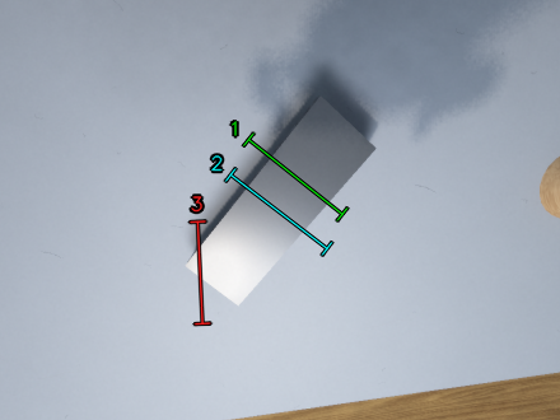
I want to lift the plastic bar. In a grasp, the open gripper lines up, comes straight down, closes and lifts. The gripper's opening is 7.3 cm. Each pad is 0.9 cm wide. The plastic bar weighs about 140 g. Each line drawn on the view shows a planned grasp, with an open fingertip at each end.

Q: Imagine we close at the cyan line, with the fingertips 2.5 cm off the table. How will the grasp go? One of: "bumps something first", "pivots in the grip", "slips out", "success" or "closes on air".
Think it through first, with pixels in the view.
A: Open fingertips: [230, 174] and [327, 248]
Way in: clear.
The fingers overlap it by 0.4 cm from their tips.
Width at the pads: 4.2 cm
Once gripped, the pads press on it head-on.
Weight: about 140 g
Center of mass: [276, 205], 0.1 cm horizontally from the middle of where it's gripped
The pads can hold that.
Answer: success
